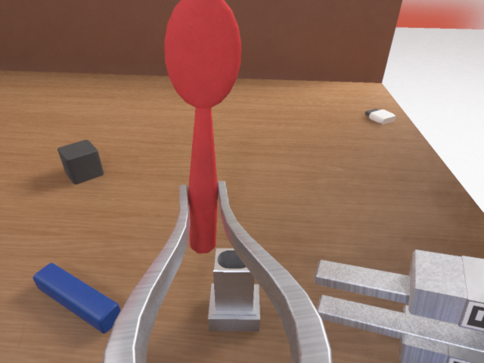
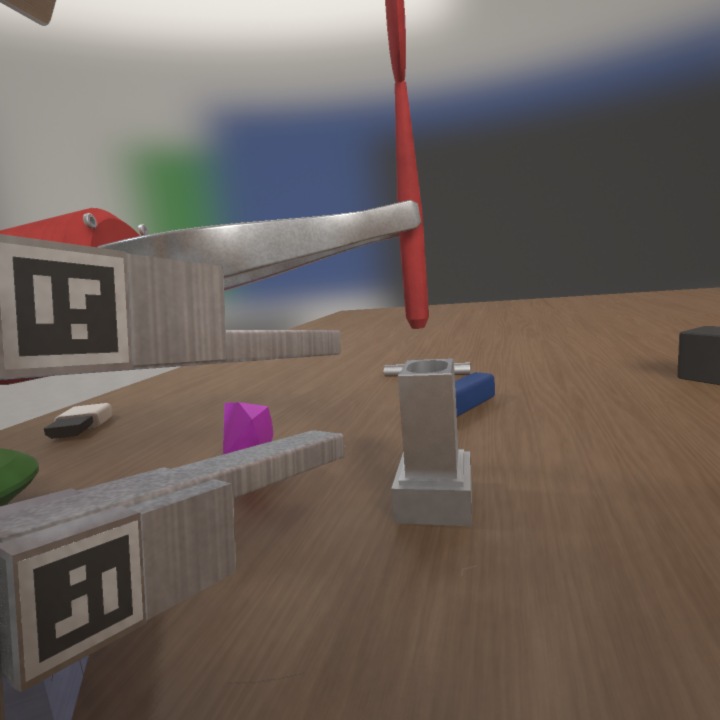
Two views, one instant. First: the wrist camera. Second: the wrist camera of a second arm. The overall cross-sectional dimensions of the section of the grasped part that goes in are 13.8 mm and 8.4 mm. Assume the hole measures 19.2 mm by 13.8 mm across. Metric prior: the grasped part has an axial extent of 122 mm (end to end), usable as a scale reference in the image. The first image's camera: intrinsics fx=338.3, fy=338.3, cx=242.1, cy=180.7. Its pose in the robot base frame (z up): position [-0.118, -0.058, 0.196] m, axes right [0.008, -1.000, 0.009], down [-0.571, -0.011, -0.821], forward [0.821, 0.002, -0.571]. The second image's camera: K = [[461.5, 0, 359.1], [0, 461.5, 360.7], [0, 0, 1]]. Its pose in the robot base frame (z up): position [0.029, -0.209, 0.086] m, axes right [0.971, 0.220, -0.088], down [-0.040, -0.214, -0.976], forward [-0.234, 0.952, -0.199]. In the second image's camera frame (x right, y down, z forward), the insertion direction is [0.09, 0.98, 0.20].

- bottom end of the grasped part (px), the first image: (203, 249)
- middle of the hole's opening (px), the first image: (234, 259)
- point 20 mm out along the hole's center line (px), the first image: (234, 233)
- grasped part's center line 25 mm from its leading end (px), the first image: (203, 214)
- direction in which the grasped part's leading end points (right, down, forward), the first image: [-0.07, 0.82, 0.57]
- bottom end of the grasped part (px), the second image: (417, 326)
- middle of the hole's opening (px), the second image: (427, 366)
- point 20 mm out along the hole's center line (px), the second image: (423, 307)
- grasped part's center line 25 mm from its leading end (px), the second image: (413, 258)
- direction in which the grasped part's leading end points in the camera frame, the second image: [0.10, 0.96, 0.25]
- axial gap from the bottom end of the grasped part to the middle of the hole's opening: 11.5 mm
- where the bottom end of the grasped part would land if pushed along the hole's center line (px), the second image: (419, 356)
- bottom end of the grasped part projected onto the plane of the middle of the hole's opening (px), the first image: (204, 264)
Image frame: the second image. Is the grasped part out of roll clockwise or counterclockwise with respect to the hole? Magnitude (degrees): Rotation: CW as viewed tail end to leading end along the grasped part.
9° counterclockwise
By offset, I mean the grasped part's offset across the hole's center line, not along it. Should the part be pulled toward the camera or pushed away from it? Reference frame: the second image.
pulled
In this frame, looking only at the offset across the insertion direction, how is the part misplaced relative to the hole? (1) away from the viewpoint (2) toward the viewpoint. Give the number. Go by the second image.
1
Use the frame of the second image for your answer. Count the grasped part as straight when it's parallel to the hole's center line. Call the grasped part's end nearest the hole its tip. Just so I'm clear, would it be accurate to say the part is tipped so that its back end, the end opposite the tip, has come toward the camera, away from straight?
Yes
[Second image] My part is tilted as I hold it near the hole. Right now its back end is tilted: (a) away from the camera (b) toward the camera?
b
